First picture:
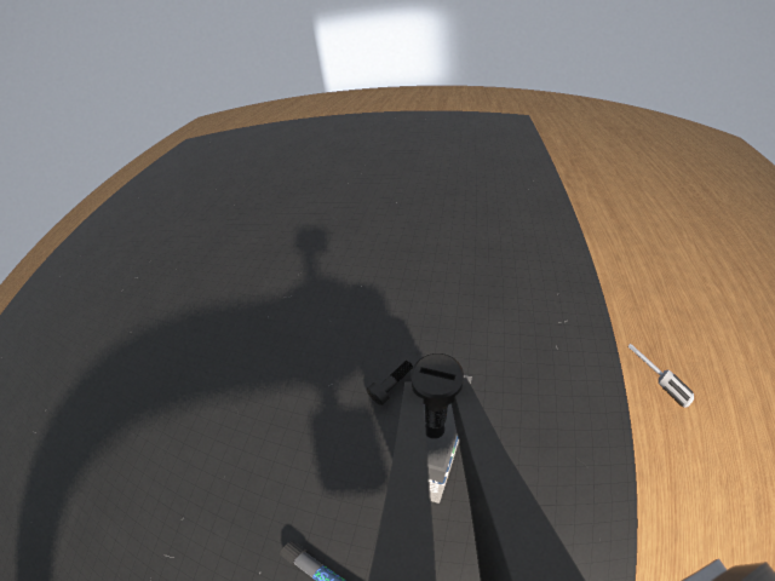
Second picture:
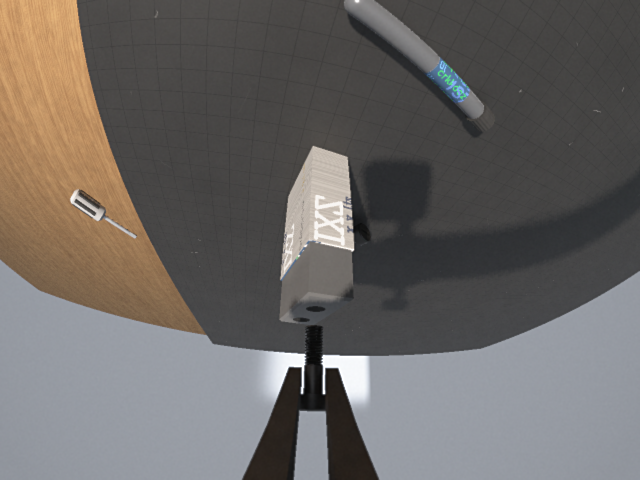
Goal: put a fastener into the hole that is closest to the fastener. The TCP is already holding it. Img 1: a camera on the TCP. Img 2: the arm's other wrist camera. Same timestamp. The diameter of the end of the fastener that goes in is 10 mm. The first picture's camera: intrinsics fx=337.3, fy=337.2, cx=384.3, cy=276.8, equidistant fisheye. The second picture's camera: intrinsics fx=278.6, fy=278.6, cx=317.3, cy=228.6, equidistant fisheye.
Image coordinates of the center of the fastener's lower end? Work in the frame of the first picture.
[435, 419]

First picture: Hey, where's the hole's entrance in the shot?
[434, 429]

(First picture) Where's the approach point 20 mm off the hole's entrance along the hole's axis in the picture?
[435, 413]

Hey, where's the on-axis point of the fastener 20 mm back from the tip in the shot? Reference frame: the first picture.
[436, 401]

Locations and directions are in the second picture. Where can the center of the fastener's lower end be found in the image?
[314, 327]

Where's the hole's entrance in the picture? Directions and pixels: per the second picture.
[315, 309]

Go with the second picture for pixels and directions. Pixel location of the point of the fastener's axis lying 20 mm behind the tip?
[313, 364]

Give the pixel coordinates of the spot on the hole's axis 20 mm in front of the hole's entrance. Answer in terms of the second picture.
[315, 345]

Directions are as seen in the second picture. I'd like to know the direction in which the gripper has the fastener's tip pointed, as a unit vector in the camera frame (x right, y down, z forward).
[0.02, -0.83, 0.56]

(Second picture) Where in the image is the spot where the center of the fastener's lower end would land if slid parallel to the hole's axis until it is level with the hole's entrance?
[314, 309]

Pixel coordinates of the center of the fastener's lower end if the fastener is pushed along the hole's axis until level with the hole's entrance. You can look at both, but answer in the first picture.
[435, 426]

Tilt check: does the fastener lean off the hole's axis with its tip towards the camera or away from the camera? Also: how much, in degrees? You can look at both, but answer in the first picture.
0 degrees
